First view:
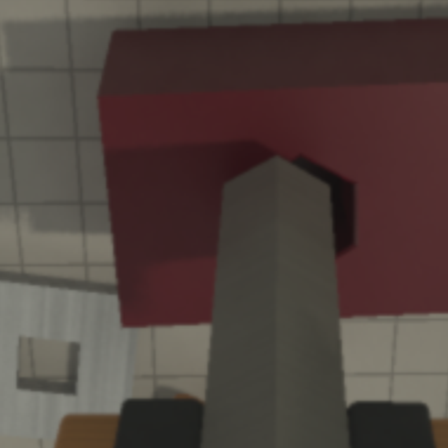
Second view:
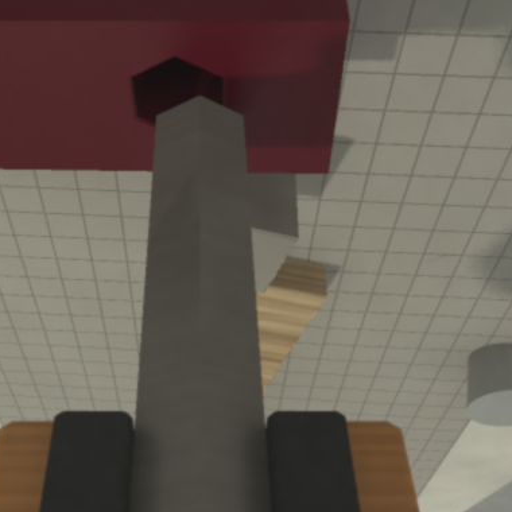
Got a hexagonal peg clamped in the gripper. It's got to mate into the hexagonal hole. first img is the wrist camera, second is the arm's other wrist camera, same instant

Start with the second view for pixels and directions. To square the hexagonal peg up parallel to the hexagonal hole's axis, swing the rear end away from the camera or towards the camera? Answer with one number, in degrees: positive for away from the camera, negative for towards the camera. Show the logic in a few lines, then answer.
If it were straight, the hexagonal peg would be seen about 44° from end-on
It's seen about 40° from end-on
Its rear end leans 44 - 40 = 4° towards the camera, so its leading end points away from the camera
=> 4

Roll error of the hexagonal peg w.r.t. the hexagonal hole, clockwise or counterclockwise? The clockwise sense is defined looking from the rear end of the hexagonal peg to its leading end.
Clockwise

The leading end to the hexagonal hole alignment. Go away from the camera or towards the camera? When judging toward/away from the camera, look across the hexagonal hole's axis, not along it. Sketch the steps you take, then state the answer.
The second view: leading end at [199, 130], hexagonal hole at [178, 99]
The first view: leading end at [276, 209], hexagonal hole at [301, 217]
Let g be the gap along the axis, d the offset away from the second view's camera, and s the offset to the right in the second view
s ≈ 4.2 mm
In the second view it looks 4.8 mm out along the axis: 0.66 g + 0.75 d - 0.02 s = 4.8
In the first view it looks -1.8 mm out along the axis: 0.36 g - 0.89 d - 0.27 s = -1.8
Solving: g = 4.5 mm, d = 2.6 mm
=> Towards

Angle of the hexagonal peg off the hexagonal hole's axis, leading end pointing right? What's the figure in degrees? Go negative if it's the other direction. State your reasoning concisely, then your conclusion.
Leading end at [199, 130]
50 mm back along its center line: [199, 398]
If it were straight, that would be at [177, 410]
The difference has a component of 20.5 px right
At about 8.2 px/mm, that's 20.5 / 8.2 = 2.5 mm
Its rear end leans asin(2.5 / 50) = 3° that way, so its leading end points left
=> -3
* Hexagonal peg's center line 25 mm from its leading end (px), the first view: [275, 295]
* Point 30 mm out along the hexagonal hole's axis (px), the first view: [319, 306]
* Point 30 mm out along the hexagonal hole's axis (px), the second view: [162, 237]
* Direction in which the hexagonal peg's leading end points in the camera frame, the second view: [0.00, -0.70, 0.72]
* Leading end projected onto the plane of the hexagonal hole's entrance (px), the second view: [201, 112]
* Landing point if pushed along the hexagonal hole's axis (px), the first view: [274, 198]

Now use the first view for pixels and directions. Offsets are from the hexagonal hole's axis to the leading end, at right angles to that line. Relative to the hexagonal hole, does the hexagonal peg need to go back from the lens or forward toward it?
Back from the lens, 3.6 mm.
